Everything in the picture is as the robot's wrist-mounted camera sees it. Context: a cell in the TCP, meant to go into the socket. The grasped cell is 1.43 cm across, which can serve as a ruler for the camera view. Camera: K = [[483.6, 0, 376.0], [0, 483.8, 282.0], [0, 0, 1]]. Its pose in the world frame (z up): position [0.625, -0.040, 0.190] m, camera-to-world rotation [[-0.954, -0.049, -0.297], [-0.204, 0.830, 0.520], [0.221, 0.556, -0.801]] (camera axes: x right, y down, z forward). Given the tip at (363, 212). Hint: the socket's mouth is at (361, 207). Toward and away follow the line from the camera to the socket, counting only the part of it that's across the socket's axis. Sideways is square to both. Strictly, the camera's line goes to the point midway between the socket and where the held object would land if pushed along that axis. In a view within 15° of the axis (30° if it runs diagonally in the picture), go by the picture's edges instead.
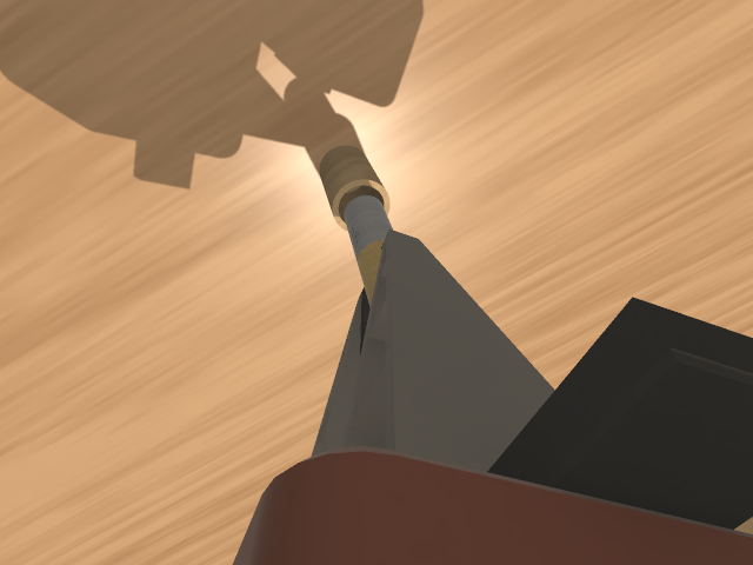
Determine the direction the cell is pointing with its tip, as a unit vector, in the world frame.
[-0.01, -0.07, -1.00]

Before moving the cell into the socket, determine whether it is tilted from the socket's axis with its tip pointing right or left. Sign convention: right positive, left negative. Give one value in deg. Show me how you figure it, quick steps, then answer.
Tip at (363, 212)
20 mm back along its center line: (375, 244)
If it were straight, that would be at (376, 240)
The difference has a component of 2.7 px left
At about 3.13 px/mm, that's 2.7 / 3.13 = 0.9 mm
Its back end leans asin(0.9 / 20) = 3° that way, so its tip points right
Answer: +3
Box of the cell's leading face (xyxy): [343, 194, 383, 230]
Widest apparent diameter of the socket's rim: 47 px
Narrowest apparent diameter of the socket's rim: 41 px
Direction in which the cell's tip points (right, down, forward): [-0.20, -0.61, 0.77]
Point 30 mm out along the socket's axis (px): (380, 249)
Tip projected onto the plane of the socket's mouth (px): (362, 209)
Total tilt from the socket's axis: 4°
